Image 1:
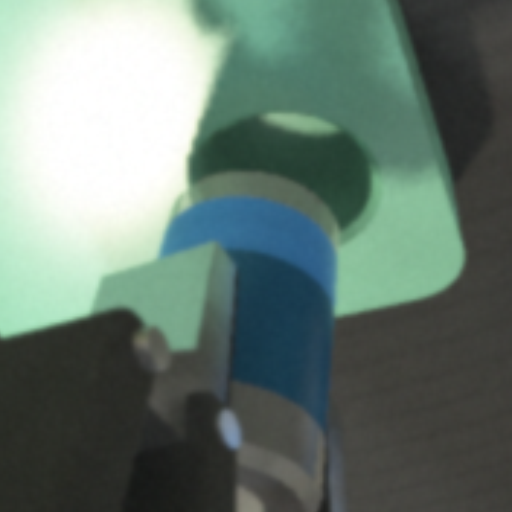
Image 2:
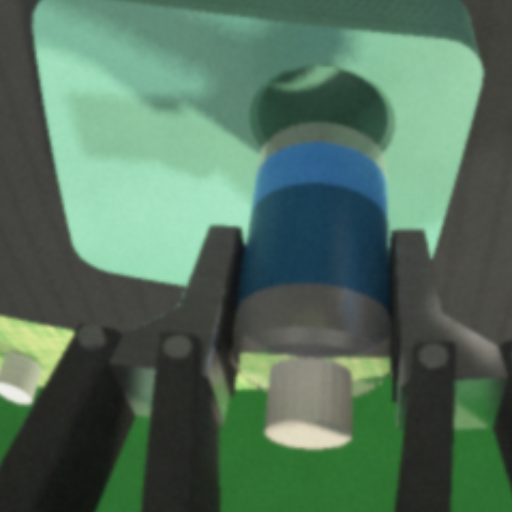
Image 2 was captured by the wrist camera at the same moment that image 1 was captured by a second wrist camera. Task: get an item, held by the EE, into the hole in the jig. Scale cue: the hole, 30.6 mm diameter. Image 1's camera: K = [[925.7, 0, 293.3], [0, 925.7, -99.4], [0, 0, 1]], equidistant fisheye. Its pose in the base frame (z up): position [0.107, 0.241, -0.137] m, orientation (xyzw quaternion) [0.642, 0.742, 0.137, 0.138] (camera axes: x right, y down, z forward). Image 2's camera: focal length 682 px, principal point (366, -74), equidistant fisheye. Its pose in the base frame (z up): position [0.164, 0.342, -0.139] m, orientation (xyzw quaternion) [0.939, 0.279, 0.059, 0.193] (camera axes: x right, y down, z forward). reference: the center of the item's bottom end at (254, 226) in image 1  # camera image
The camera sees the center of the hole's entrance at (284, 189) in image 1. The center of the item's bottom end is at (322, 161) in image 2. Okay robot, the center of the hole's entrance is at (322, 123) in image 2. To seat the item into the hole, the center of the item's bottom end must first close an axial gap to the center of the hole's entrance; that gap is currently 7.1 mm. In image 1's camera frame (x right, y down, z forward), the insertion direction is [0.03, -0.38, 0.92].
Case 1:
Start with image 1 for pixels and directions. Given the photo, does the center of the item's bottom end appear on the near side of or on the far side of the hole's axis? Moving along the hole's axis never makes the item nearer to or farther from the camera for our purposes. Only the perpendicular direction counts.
far side
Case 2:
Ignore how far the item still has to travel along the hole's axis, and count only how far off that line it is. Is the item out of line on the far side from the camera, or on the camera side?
On the far side from the camera, 2.9 mm.
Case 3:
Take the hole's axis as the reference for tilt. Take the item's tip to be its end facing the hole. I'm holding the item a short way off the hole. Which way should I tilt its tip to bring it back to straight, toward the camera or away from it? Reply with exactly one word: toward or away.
away
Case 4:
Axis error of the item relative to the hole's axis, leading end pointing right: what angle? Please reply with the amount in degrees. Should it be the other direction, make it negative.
3
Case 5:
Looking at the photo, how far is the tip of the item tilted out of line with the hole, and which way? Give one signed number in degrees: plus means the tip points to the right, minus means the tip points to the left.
3°
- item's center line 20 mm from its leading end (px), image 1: (239, 315)
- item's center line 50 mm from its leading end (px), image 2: (311, 357)
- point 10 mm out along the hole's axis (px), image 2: (319, 152)
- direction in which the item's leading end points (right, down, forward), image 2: [-0.01, -0.45, 0.89]
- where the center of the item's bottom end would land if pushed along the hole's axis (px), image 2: (323, 141)
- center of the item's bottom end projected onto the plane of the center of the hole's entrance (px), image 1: (256, 199)
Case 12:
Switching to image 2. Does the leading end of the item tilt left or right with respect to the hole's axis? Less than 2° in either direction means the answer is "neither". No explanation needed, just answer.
neither
